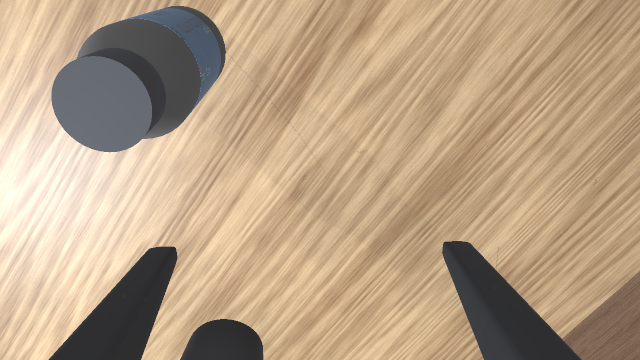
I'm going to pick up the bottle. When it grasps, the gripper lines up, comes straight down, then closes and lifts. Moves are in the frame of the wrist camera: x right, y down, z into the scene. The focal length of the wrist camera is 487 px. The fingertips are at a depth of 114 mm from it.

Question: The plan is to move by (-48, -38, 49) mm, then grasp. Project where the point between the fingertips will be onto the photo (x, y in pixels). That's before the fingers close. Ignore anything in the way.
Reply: (169, 115)

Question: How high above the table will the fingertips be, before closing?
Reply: 77 mm

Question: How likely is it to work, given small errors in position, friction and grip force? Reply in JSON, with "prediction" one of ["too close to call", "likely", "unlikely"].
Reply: {"prediction": "unlikely"}

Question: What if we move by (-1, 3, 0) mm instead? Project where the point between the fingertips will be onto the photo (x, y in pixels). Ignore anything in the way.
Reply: (304, 263)

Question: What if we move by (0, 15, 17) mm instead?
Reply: (311, 299)

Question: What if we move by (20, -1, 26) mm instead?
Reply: (380, 233)

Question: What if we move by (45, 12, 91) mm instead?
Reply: (422, 248)
